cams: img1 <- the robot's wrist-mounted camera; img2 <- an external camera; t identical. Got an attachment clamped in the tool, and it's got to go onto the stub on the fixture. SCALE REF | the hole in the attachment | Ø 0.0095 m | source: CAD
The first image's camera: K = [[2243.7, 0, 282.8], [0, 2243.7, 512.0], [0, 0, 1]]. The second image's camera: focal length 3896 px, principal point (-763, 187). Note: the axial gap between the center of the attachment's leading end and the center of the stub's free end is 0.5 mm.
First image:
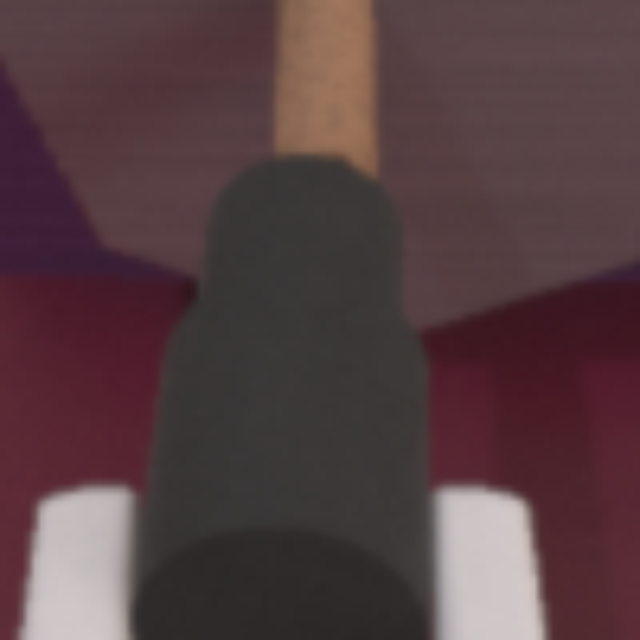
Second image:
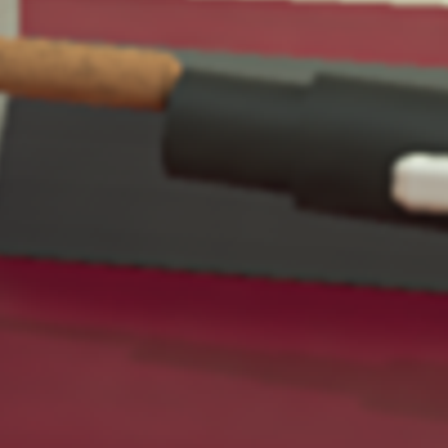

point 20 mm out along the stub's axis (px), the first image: (324, 314)
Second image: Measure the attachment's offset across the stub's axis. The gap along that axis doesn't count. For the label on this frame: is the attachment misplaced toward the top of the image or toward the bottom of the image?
Bottom
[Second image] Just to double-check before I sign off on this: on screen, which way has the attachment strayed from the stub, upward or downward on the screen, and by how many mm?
Downward, 6 mm
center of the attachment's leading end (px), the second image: (175, 122)
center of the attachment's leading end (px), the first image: (304, 236)
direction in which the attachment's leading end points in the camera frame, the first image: [0.04, -0.66, 0.75]
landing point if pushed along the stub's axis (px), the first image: (304, 233)
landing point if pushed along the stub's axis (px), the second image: (172, 121)
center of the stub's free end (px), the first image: (325, 178)
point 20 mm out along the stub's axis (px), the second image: (313, 98)
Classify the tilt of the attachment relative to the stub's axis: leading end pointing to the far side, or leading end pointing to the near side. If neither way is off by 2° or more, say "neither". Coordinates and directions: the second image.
neither
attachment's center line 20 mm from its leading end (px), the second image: (310, 141)
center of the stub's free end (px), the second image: (177, 84)
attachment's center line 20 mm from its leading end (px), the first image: (295, 381)
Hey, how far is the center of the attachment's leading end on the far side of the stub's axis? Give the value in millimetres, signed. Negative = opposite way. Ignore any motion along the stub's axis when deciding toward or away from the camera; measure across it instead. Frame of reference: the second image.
-1
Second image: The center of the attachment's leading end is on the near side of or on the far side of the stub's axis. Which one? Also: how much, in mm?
1 mm to the near side
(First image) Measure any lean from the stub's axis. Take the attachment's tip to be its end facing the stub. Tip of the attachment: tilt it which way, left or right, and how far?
2° to the left
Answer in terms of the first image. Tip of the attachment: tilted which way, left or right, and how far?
2° to the right
